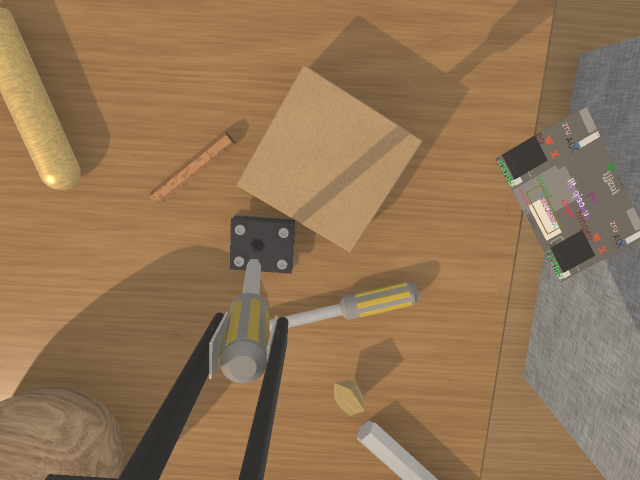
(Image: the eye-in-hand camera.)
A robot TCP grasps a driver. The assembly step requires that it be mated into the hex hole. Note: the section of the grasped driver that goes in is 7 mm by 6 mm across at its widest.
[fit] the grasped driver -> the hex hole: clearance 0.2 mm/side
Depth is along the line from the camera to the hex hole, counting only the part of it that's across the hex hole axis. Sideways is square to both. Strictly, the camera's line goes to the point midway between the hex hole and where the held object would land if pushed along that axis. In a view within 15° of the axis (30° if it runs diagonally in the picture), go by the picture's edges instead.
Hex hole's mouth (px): [257, 245]
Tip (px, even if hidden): [254, 264]
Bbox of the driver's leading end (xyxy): [248, 259, 259, 269]
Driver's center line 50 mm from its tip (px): [250, 302]
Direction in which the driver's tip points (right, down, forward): [-0.11, -0.24, 0.96]
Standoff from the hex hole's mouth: 29 mm
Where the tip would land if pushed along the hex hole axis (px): [261, 249]
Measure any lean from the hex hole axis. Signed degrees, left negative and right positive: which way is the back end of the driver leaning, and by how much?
+6°
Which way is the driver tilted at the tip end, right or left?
Left
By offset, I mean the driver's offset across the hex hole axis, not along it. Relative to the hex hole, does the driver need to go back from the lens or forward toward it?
Forward toward the lens, 1 mm.
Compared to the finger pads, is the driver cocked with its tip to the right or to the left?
Left
